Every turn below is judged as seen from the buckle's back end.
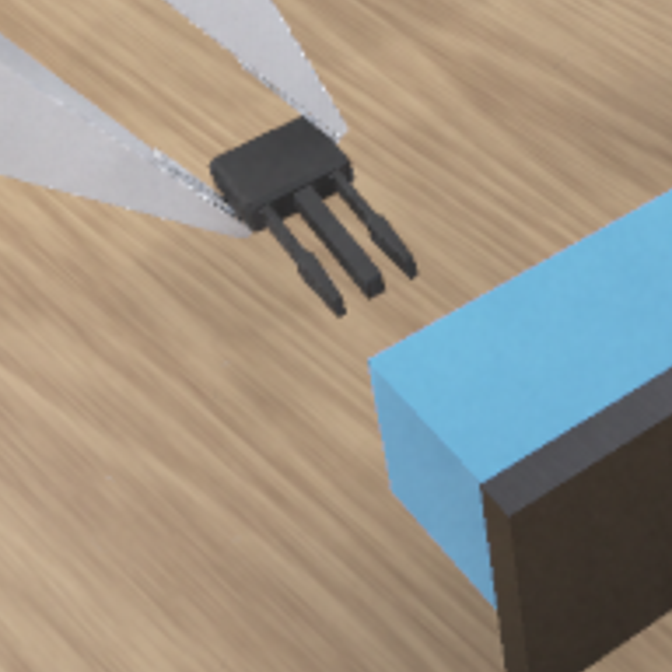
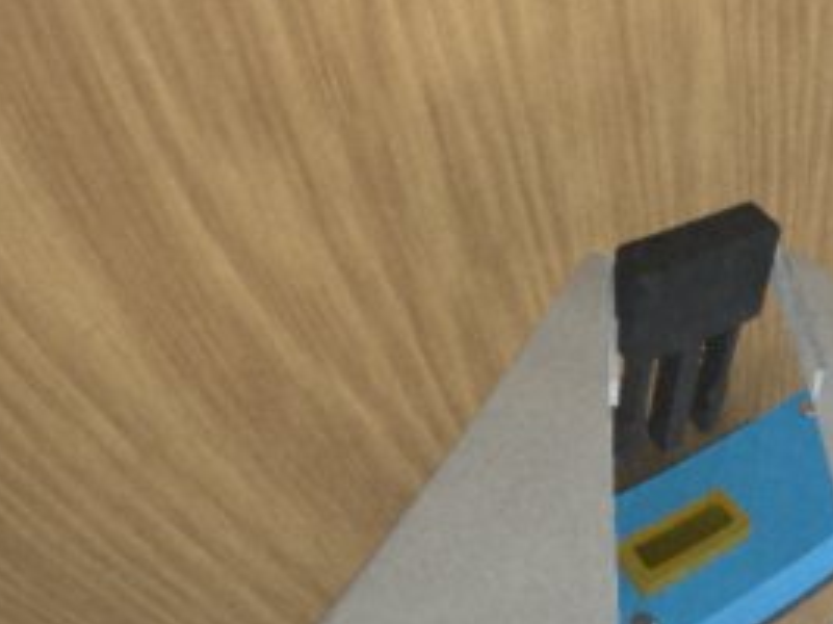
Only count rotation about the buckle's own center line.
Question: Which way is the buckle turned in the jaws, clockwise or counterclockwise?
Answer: counterclockwise

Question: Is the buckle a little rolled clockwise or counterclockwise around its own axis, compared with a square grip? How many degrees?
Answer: 28° counterclockwise
